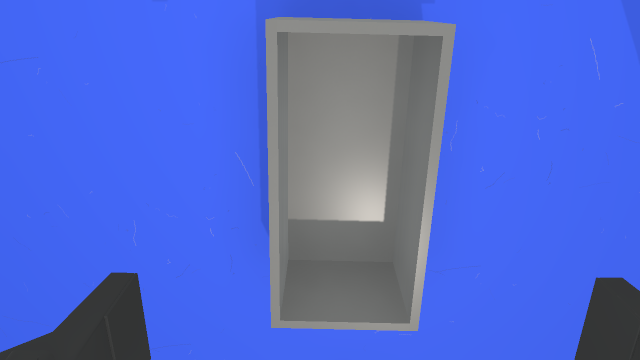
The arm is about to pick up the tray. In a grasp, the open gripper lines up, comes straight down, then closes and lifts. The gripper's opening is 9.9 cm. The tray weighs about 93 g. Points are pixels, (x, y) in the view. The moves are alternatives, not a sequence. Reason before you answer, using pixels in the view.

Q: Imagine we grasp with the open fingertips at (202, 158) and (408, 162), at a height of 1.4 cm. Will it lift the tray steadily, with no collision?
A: Way in: a finger hits the tray at (430, 167).
Answer: No.

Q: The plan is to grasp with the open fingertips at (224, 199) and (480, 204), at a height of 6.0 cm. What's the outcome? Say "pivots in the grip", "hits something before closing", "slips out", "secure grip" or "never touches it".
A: Way in: clear.
Between the pads: nothing. They close 0.5 cm short of it.
Answer: never touches it
